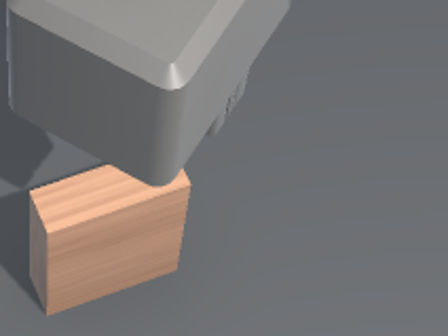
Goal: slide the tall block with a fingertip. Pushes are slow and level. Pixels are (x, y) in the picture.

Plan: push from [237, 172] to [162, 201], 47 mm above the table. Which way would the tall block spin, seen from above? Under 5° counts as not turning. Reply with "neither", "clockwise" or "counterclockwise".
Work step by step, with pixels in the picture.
In the picture, it goes mostly left.
The center of mass is at [106, 232]. Projected to the push's height, it's at [107, 222].
The push's line passes through the center of mass.
Pushing left, through the center of mass, slides it with almost no turn.
Answer: neither
